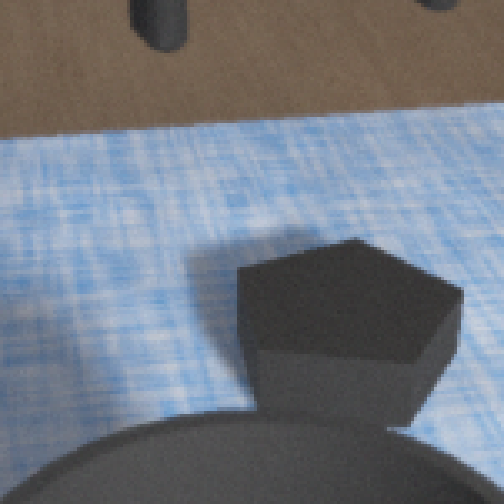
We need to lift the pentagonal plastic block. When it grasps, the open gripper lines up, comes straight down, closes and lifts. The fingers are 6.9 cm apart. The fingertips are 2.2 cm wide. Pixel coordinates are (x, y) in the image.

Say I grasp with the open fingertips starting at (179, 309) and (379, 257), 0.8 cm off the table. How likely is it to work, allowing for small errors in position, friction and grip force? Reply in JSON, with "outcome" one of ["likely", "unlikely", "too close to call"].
{"outcome": "too close to call"}
